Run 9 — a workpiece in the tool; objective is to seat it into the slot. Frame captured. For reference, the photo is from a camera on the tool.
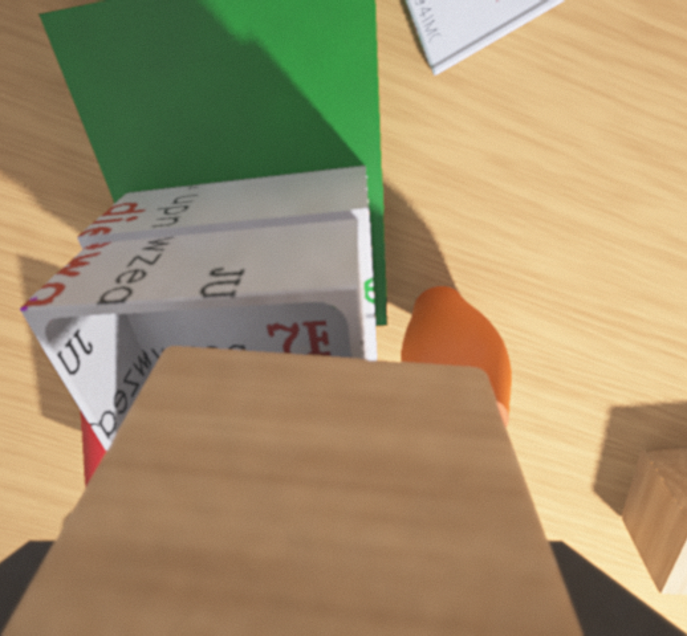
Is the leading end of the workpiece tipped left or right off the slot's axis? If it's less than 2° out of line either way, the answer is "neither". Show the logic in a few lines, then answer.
Leading end at (317, 428)
30 mm back along its center line: (299, 616)
If it were straight, that would be at (299, 619)
The difference has a component of 1.2 px left
At about 8.07 px/mm, that's 1.2 / 8.07 = 0.1 mm
Its back end leans asin(0.1 / 30) = 0° that way
So: neither
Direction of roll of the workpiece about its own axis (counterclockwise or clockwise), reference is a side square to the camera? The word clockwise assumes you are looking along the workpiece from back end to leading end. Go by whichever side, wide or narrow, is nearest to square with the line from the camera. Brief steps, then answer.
Across its leading end, its midline runs from (175, 416) to (467, 441)
Square to the camera, that would run from (174, 412) to (466, 444)
So it's rolled about 2° counterclockwise
So: Counterclockwise
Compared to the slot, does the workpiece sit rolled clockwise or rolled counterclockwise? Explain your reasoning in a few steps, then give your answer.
Across its leading end, its midline runs from (175, 416) to (467, 441)
Matched to the slot, that would run from (179, 430) to (471, 425)
So it's rolled about 8° clockwise
So: Clockwise
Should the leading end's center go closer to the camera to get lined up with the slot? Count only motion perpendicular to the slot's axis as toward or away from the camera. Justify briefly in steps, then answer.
Leading end at (317, 428), slot at (208, 389)
Gap along the axis ≈ 7.7 mm
Pushed straight in, it lands at (320, 396)
Its miss has a component of 17.1 px closer to the camera
Scale that way ≈ 3.56 px/mm
Offset = 17.1 / 3.56 = 4.8 mm
So: No
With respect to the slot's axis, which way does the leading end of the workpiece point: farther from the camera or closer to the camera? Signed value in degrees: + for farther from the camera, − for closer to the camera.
2
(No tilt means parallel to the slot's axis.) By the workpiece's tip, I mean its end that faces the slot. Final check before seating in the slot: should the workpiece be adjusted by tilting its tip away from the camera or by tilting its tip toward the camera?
It should be adjusted by tilting its tip 2° toward the camera.
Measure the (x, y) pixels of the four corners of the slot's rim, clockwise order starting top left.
(34, 319), (345, 299), (360, 450), (114, 450)
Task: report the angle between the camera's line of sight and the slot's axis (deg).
48°
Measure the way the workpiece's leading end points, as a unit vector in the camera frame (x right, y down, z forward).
[0.11, -0.56, 0.82]
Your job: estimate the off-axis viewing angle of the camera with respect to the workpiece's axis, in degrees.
49°
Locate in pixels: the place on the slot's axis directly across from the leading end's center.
(197, 419)
